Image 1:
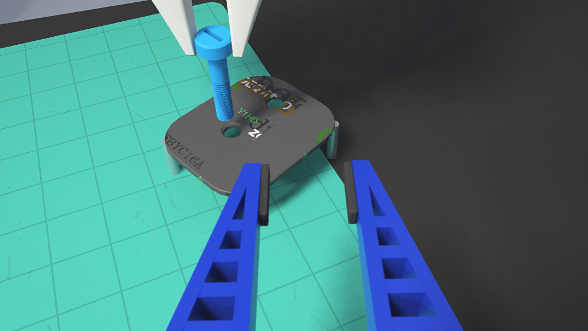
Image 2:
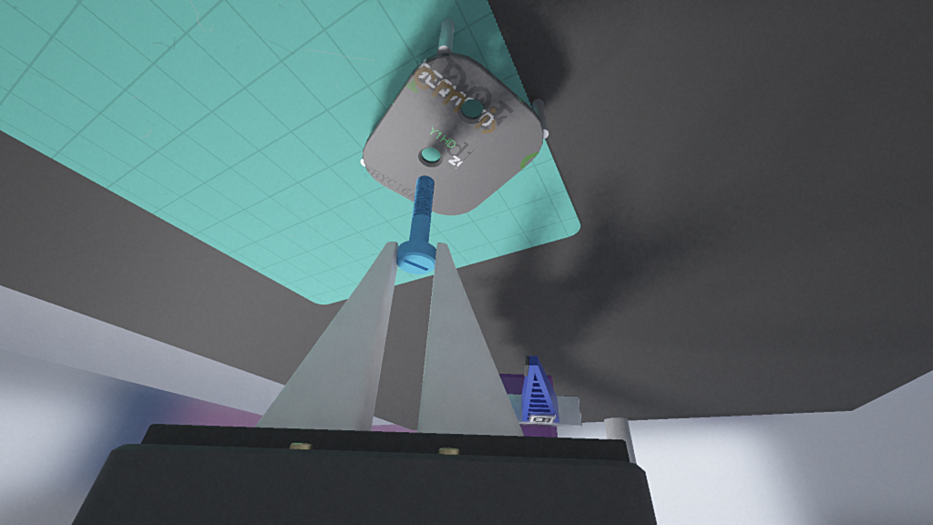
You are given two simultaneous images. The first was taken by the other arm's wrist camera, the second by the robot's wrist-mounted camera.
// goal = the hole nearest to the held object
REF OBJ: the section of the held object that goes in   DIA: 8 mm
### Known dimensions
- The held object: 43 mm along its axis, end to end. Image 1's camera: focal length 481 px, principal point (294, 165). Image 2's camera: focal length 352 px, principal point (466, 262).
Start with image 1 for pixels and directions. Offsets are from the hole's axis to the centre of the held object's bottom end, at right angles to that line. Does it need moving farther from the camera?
Yes.
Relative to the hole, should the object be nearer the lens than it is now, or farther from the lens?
Farther
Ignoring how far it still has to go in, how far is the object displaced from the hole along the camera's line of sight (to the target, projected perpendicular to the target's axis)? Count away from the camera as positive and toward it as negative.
-3.0 mm
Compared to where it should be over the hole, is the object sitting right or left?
left
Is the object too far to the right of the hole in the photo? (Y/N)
N
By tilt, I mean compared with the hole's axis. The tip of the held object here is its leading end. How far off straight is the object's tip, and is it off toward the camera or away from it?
3°, away from the camera
